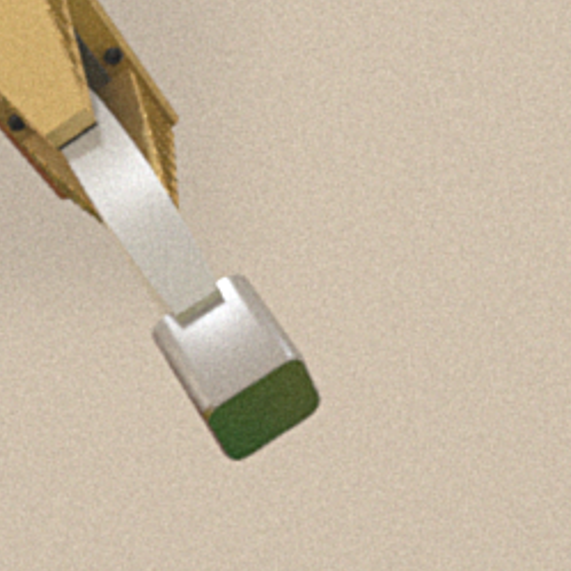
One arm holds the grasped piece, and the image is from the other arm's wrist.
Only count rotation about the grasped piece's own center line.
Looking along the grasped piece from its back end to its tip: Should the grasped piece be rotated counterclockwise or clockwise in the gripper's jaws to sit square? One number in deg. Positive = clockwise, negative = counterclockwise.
7
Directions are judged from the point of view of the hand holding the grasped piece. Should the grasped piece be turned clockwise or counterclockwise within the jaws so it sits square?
clockwise
